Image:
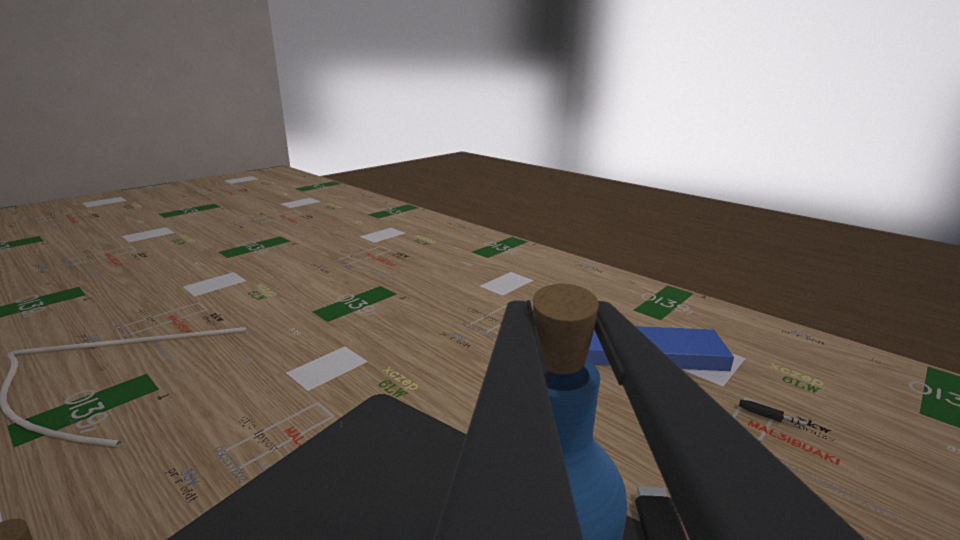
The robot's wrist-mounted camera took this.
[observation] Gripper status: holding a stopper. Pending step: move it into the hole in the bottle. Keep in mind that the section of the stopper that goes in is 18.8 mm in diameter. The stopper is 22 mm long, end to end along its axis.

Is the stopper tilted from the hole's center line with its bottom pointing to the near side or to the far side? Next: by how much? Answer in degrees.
8° to the far side
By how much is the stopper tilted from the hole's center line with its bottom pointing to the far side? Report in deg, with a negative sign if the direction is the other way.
8
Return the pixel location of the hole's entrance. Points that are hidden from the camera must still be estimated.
(559, 372)
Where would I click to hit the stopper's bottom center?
(560, 356)
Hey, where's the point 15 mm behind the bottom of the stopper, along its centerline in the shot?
(563, 320)
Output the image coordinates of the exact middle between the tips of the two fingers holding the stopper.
(558, 305)
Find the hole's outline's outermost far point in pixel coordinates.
(560, 356)
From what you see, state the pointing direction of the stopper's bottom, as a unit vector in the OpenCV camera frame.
[0.02, 0.86, 0.52]
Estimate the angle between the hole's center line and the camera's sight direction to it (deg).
55
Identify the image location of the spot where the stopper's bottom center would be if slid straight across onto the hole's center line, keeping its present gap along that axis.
(560, 357)
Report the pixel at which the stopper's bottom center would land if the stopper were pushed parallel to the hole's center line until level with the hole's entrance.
(559, 372)
